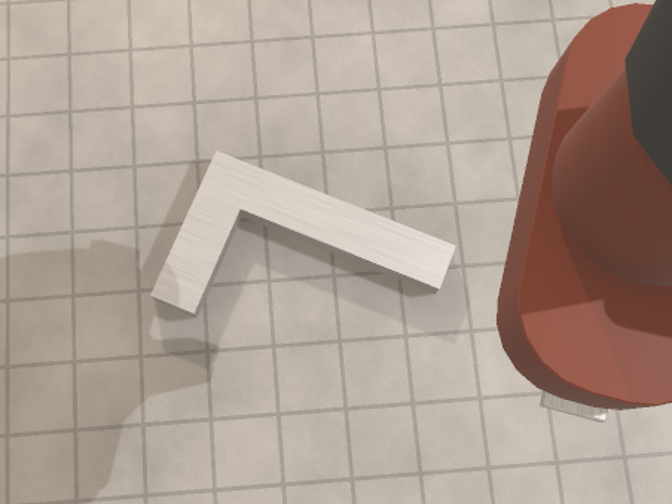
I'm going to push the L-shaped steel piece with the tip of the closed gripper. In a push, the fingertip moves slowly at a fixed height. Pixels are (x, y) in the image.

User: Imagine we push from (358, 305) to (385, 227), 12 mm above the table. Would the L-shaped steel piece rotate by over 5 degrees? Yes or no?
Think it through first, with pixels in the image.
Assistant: In the image, it goes mostly up.
The center of mass is at (286, 232).
The push's line passes right of the center of mass.
Pushing up, right of the center of mass, turns it counterclockwise.
Answer: Yes
